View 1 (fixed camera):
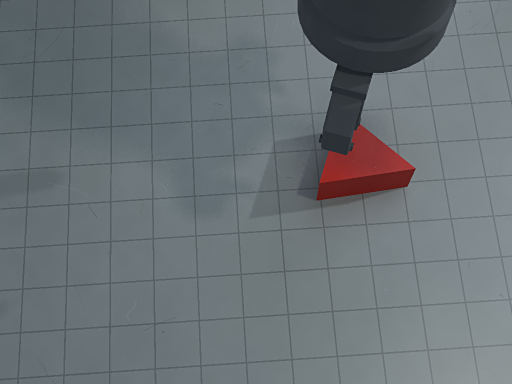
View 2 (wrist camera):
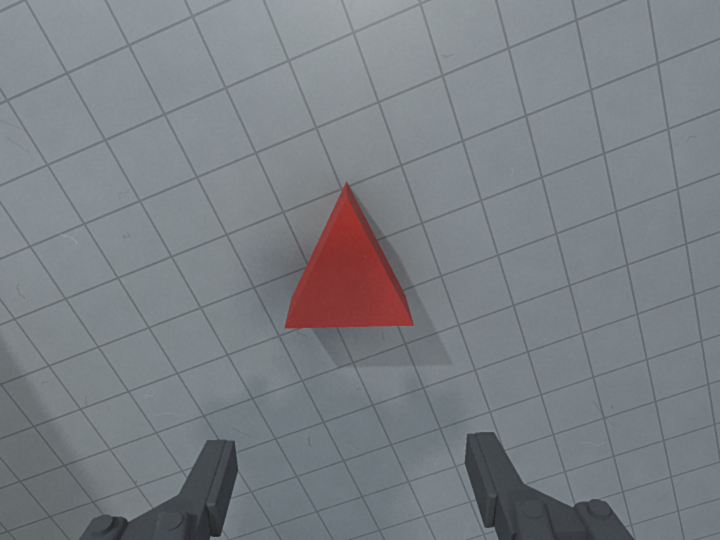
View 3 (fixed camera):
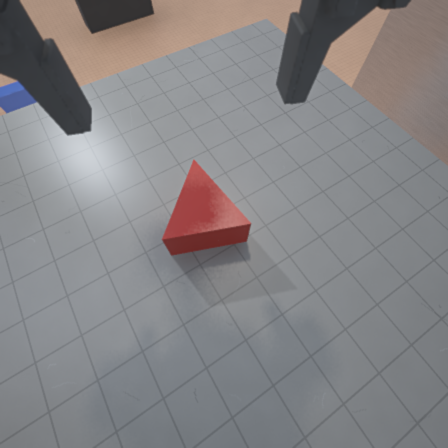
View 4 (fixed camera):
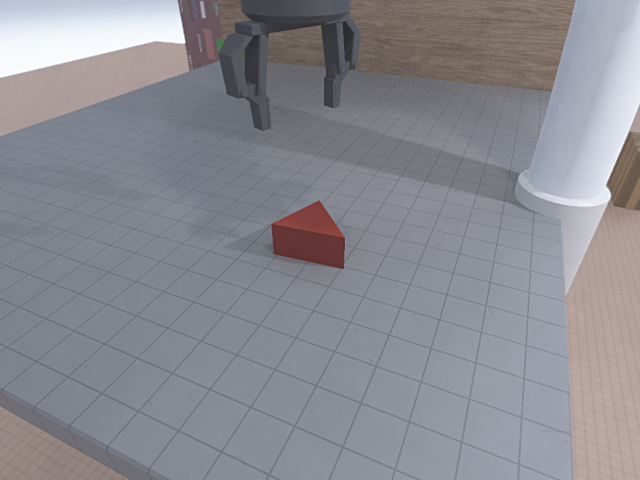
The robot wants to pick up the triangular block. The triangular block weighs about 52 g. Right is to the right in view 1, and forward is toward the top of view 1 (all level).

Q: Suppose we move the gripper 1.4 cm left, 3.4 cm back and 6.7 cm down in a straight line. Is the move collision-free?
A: Yes.
